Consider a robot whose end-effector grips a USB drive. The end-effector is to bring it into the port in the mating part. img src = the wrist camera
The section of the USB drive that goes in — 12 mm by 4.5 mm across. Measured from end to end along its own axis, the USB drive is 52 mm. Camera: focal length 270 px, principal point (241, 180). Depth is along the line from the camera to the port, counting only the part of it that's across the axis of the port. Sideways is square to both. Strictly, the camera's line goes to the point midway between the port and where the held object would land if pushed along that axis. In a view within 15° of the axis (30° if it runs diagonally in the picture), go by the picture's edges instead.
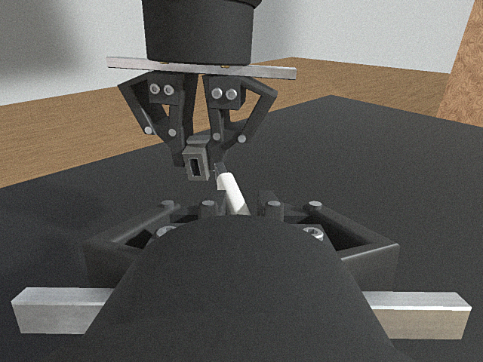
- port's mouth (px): (194, 167)
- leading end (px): (218, 170)
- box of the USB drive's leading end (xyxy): [214, 161, 223, 179]
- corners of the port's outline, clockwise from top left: (188, 158), (197, 158), (200, 176), (192, 176)
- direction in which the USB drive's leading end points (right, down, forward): [-0.31, -0.64, 0.70]
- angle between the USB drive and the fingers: 31°
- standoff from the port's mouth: 17 mm
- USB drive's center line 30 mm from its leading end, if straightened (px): (205, 205)
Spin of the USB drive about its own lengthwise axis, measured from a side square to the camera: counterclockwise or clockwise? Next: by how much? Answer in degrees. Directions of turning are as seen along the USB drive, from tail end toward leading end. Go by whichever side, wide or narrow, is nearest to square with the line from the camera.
clockwise, 15°
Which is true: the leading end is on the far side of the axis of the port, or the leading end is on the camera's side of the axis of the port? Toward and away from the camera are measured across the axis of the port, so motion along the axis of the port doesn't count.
camera's side
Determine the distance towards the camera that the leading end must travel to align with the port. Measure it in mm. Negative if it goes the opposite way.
-16
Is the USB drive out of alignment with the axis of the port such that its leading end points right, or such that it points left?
left
